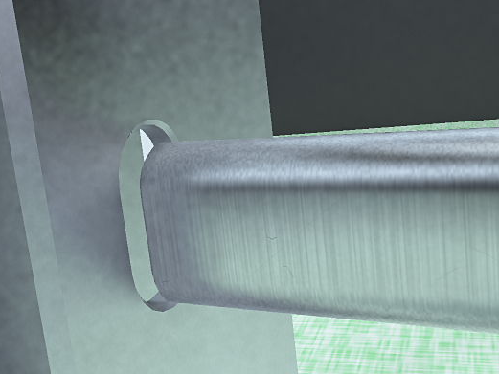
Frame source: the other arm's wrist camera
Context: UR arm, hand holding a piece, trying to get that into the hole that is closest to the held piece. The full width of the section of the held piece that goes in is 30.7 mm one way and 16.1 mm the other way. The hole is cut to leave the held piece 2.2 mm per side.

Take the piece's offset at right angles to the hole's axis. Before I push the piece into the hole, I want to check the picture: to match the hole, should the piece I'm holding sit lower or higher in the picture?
higher

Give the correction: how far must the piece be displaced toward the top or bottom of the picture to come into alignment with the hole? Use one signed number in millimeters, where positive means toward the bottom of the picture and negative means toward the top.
-1.2 mm

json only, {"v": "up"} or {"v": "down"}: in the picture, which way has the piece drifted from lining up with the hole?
{"v": "down"}
